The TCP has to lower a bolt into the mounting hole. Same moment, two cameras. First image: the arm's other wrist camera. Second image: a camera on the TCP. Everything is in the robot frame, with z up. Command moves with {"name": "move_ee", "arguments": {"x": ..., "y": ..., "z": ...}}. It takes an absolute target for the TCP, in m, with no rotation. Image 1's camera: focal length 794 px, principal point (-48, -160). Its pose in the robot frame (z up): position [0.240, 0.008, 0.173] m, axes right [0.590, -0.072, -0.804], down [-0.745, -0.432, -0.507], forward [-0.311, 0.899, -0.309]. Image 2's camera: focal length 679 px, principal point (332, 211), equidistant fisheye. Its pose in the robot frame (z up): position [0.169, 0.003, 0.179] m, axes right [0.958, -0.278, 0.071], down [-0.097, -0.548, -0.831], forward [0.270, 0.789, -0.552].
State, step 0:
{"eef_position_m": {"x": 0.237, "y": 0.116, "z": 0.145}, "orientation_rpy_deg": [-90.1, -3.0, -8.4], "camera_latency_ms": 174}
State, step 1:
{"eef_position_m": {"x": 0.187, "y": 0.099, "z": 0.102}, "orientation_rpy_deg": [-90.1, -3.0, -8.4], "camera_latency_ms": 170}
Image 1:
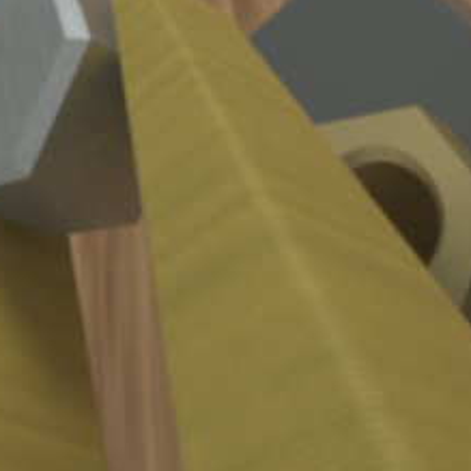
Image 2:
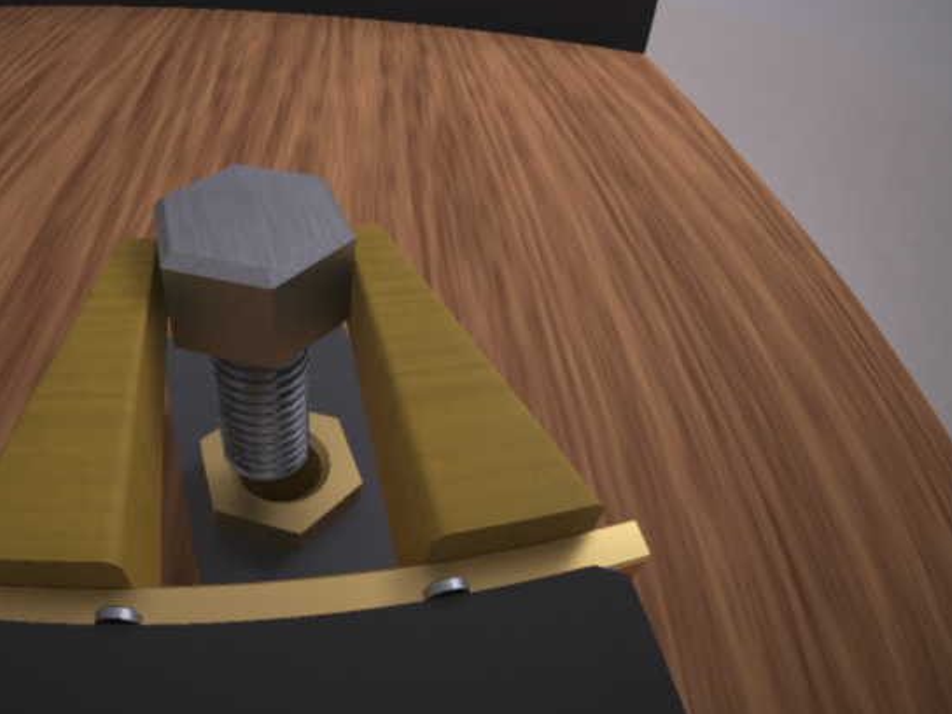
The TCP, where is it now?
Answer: {"x": 0.187, "y": 0.099, "z": 0.102}
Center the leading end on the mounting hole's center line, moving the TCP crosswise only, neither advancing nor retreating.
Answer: {"name": "move_ee", "arguments": {"x": 0.191, "y": 0.102, "z": 0.102}}
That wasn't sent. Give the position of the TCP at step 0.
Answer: {"x": 0.237, "y": 0.116, "z": 0.145}
